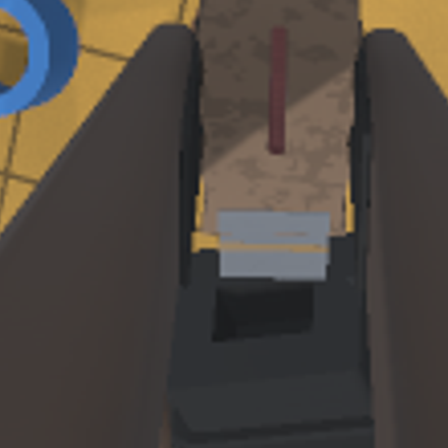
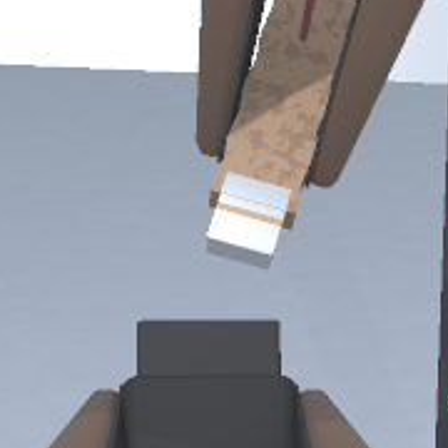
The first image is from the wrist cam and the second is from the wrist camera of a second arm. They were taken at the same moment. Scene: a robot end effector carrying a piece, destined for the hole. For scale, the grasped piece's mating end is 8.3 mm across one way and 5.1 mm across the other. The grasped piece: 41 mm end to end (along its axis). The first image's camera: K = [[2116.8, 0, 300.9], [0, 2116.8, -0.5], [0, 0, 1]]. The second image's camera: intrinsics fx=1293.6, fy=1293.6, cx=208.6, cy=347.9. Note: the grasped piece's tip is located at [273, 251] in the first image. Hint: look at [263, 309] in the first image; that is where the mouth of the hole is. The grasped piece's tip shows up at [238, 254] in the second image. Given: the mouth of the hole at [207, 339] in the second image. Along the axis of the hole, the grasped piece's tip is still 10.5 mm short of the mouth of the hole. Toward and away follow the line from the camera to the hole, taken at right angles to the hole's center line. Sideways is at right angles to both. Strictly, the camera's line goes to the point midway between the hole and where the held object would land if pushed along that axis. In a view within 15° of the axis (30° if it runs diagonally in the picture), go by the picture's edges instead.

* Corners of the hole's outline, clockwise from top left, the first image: [216, 287], [314, 276], [312, 331], [211, 342]
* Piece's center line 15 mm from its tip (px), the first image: [276, 137]
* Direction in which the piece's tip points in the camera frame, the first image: [-0.03, 0.65, 0.76]
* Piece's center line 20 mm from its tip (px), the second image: [280, 115]
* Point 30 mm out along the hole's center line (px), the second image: [204, 121]
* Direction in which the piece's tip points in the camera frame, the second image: [-0.28, 0.91, -0.31]
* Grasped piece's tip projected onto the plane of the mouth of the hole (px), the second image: [240, 334]
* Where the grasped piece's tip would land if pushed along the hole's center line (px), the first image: [308, 322]
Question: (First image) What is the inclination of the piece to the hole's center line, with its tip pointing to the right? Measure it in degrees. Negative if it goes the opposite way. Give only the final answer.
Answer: -15
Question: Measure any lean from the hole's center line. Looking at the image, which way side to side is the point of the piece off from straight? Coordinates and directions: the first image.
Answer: Left
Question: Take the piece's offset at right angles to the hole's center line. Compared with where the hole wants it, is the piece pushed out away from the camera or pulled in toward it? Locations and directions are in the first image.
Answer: Pulled in
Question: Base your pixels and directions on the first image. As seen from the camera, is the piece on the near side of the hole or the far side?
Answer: near
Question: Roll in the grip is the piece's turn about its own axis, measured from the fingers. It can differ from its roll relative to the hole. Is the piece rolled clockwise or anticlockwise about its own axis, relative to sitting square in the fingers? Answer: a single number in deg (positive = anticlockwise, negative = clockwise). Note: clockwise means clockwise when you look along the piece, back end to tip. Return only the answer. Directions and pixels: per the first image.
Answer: 0
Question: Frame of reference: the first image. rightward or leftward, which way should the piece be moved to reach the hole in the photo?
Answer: leftward
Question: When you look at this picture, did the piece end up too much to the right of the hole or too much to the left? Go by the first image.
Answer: right
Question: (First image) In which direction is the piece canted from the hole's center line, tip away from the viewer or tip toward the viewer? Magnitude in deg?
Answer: 8 degrees away
